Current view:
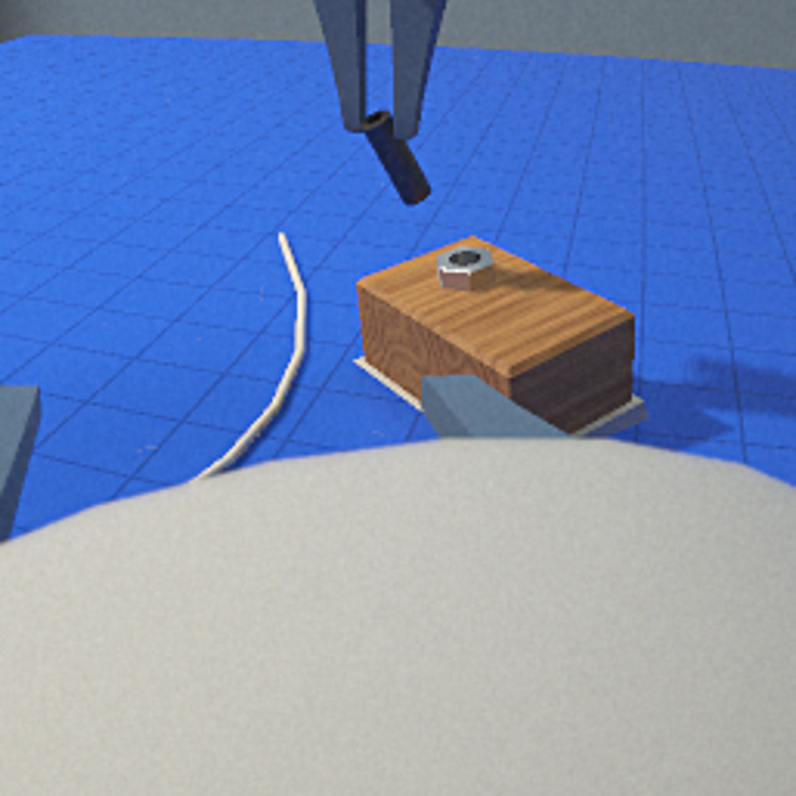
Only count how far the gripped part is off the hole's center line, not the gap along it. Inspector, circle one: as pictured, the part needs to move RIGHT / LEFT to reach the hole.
Right
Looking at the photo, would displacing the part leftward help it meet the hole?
No
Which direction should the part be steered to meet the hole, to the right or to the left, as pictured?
It should be steered to the right.
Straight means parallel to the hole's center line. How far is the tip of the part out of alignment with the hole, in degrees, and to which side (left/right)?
20.4 degrees, right
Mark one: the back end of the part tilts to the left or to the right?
left
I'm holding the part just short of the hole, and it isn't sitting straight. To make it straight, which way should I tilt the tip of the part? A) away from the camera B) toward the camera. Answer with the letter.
B
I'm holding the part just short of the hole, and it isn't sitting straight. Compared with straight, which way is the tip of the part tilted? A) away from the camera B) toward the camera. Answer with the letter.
A
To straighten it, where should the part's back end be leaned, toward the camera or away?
It should be leaned away from the camera.
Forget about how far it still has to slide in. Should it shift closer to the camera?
Yes
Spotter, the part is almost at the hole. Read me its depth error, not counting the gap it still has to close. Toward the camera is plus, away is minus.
-3.5 mm
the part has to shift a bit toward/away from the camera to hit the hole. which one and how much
toward, 3.5 mm
